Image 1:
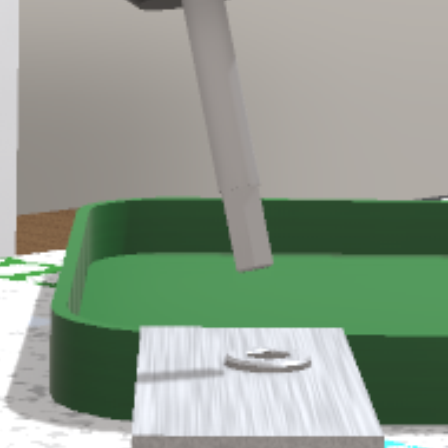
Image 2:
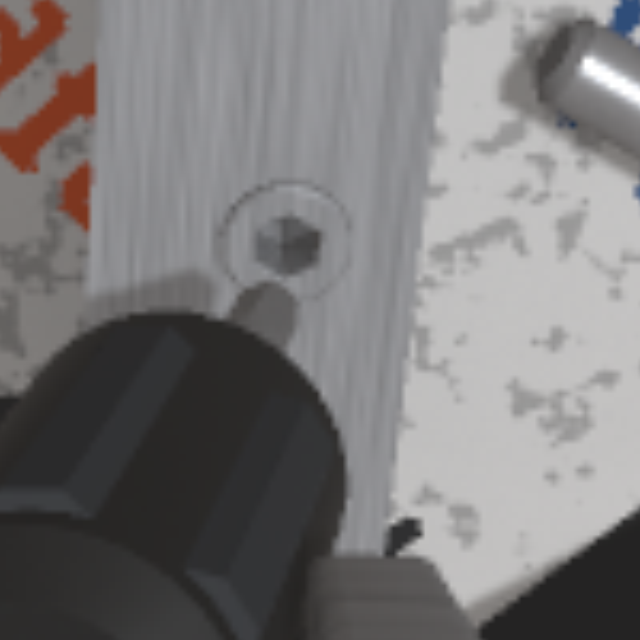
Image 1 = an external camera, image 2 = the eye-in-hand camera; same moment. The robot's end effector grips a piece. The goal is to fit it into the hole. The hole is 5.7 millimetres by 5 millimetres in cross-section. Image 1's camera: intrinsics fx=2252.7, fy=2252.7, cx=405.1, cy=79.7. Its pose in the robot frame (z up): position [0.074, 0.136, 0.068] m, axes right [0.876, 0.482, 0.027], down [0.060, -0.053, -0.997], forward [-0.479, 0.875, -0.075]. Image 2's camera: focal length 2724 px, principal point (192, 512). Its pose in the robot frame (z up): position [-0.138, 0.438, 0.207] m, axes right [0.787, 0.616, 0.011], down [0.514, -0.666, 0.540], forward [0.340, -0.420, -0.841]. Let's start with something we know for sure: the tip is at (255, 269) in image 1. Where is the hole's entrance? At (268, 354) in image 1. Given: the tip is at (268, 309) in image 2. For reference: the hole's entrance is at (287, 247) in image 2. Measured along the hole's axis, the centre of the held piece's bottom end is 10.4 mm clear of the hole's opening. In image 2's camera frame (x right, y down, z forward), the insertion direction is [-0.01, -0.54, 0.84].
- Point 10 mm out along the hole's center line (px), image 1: (270, 273)
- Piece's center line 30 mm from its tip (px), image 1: (208, 28)
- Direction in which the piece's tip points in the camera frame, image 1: [0.20, 0.98, -0.09]
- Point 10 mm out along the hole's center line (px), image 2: (292, 308)
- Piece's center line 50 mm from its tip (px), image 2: (135, 549)
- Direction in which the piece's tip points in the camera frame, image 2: [0.18, -0.35, 0.92]
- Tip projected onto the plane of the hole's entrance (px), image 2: (264, 246)
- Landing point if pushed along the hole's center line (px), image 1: (253, 354)

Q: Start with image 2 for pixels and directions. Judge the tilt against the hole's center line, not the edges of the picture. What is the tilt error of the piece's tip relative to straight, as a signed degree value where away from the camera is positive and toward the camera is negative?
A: +13°

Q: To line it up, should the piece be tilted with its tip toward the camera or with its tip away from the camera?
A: Tilt it 13° with its tip toward the camera.

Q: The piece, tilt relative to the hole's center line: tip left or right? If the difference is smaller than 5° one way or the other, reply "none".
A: Right

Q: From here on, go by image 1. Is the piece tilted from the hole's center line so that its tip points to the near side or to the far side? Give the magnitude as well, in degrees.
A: Near side, 10°

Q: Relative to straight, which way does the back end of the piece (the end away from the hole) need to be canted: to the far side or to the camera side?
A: Camera side

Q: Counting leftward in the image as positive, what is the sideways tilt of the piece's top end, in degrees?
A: 12°

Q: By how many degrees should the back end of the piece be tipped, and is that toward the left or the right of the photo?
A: 12°, toward the right.
